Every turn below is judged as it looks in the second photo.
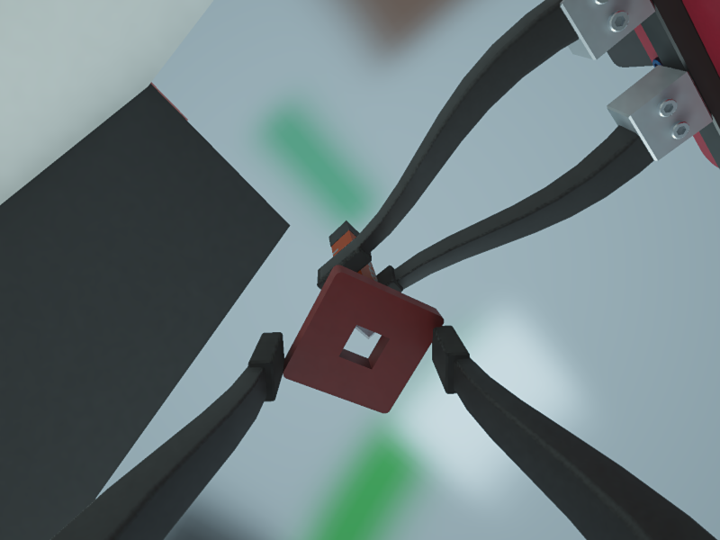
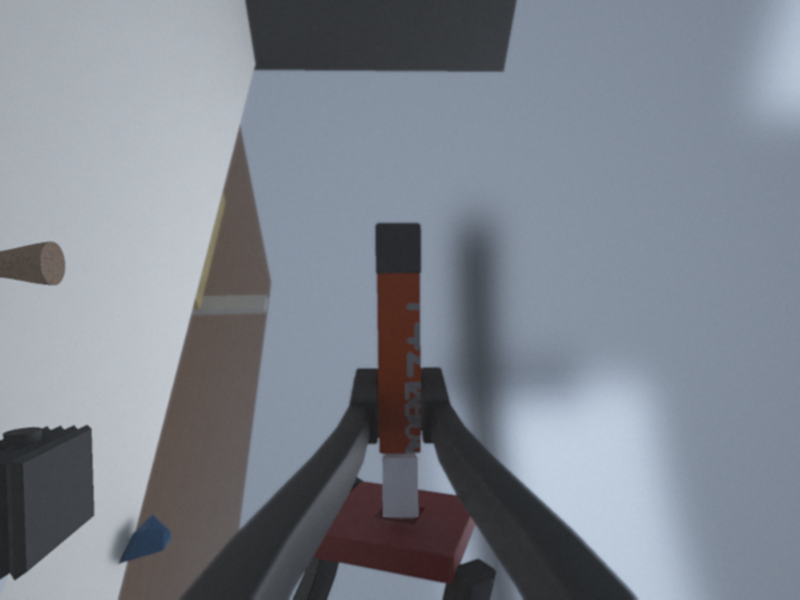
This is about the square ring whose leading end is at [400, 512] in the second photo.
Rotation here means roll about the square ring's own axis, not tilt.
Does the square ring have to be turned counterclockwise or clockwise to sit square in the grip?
clockwise
